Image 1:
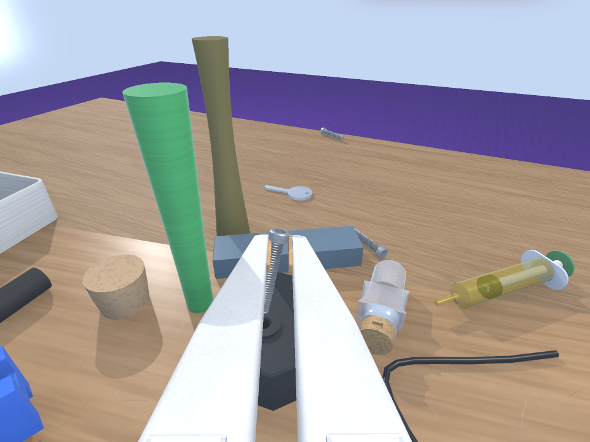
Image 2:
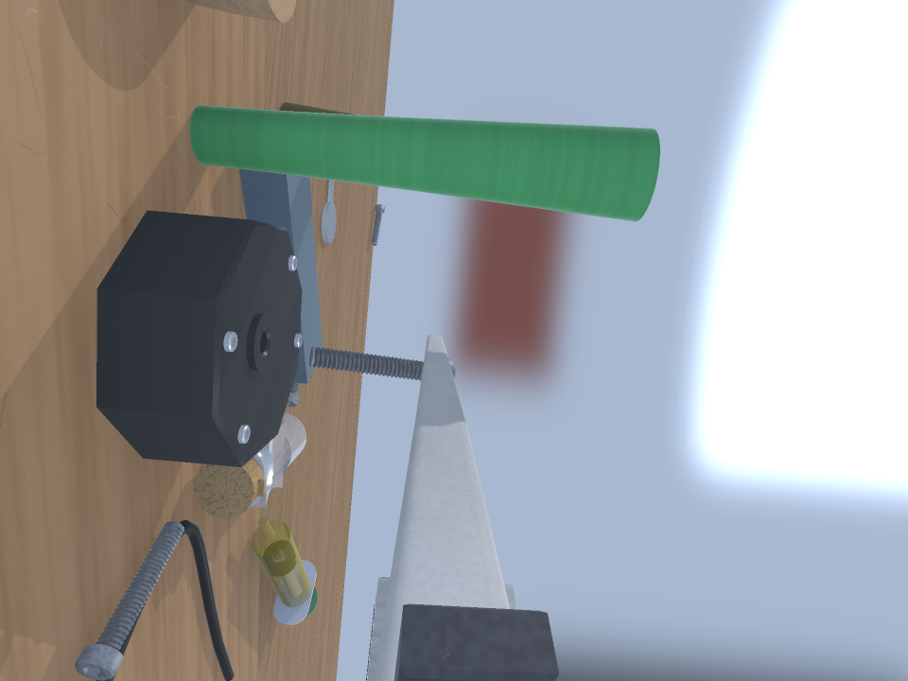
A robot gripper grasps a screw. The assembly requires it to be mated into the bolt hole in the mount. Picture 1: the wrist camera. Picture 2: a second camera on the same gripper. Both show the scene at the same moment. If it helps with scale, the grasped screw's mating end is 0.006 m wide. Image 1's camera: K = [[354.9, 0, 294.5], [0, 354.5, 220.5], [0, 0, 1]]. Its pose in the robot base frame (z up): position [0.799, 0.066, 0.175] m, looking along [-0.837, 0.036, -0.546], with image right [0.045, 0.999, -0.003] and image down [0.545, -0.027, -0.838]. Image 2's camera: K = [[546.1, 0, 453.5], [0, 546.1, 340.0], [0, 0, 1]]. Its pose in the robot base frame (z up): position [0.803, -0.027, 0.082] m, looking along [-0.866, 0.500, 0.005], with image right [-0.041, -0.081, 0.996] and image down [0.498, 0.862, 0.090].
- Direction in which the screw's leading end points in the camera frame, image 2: [-0.92, -0.14, -0.37]
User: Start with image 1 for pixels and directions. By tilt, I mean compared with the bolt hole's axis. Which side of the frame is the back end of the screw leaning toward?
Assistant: Right
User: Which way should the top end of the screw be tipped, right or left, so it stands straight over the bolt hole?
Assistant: It should be tipped left.
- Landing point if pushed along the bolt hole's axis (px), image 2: (259, 351)
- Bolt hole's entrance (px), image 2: (265, 342)
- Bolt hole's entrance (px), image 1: (263, 323)
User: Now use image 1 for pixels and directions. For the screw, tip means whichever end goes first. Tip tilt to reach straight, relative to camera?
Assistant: 16° away from the camera.
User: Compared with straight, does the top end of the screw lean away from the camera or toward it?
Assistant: away
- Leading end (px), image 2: (310, 356)
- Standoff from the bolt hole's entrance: 14.0 mm
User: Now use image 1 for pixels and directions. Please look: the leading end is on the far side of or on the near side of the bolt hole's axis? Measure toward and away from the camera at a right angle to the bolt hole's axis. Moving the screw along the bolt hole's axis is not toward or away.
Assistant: Near side
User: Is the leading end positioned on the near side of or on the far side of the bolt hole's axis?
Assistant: Near side
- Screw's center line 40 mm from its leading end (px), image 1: (279, 233)
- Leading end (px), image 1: (262, 310)
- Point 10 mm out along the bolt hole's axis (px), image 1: (262, 309)
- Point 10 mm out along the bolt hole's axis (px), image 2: (301, 345)
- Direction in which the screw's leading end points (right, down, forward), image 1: [-0.22, 0.94, 0.26]
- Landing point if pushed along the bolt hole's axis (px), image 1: (264, 329)
